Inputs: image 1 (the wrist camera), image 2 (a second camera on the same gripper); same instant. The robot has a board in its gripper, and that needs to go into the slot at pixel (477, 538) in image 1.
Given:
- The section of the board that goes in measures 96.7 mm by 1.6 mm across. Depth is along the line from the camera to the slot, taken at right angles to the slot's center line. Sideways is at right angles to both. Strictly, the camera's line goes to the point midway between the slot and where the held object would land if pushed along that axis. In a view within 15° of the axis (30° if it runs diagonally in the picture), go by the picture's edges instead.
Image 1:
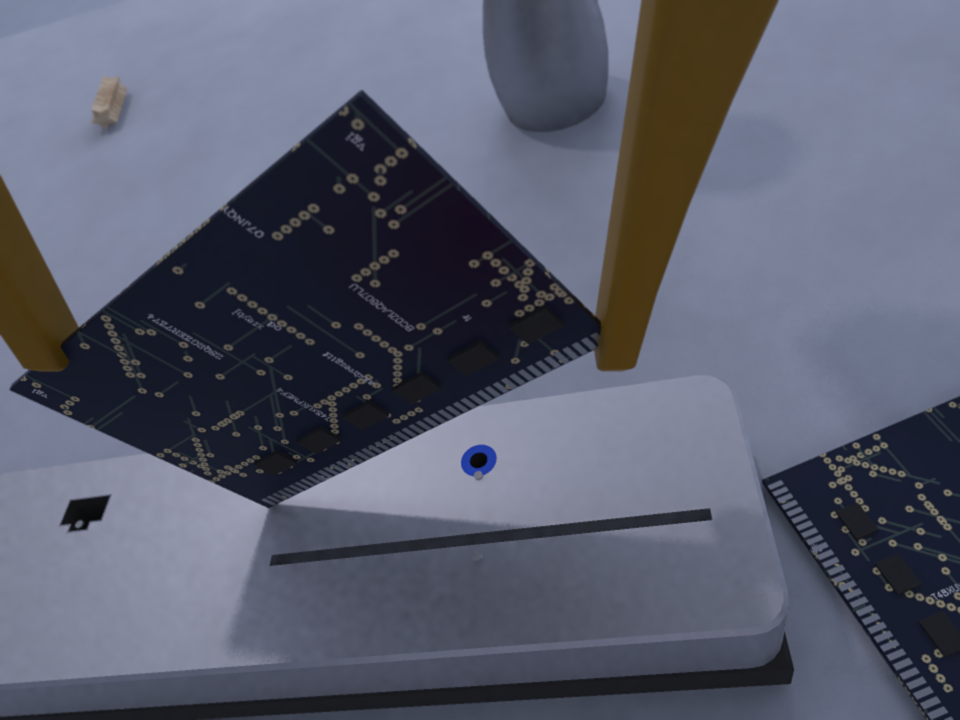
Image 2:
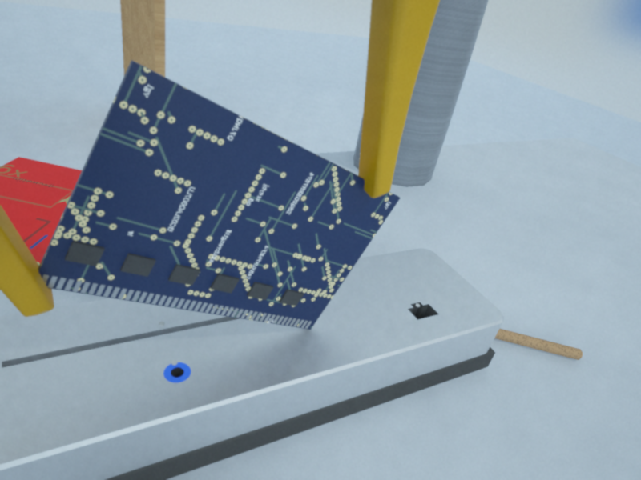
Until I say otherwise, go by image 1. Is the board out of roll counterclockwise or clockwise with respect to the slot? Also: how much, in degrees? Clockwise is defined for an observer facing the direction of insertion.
counterclockwise, 1 deg
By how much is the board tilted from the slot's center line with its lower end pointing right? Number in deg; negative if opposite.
22
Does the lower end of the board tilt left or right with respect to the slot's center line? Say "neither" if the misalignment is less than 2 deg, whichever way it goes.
right
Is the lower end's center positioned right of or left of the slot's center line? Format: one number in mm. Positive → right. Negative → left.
-0.5
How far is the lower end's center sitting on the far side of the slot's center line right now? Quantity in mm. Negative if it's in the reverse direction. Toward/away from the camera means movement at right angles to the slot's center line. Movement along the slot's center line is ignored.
17.0
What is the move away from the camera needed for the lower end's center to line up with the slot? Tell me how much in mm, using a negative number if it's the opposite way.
-17.0
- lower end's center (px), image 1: (415,434)
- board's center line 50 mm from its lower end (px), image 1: (212,307)
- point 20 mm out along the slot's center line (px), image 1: (452,493)
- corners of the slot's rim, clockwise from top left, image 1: (277,554), (702,508), (705,520), (275,565)
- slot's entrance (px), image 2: (164,331)
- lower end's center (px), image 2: (200,311)
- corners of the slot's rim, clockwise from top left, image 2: (7,360), (282,305), (285,309), (7,366)
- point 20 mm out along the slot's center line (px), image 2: (164,288)
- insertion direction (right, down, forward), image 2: [-0.17, 0.83, 0.53]
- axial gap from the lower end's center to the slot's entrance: 20.6 mm
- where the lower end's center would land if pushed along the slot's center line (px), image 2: (198,355)
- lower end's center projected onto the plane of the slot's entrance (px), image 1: (443,483)
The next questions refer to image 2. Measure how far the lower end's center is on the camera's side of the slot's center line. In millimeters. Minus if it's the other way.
12.3
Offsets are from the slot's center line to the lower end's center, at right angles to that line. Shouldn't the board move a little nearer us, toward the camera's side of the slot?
No
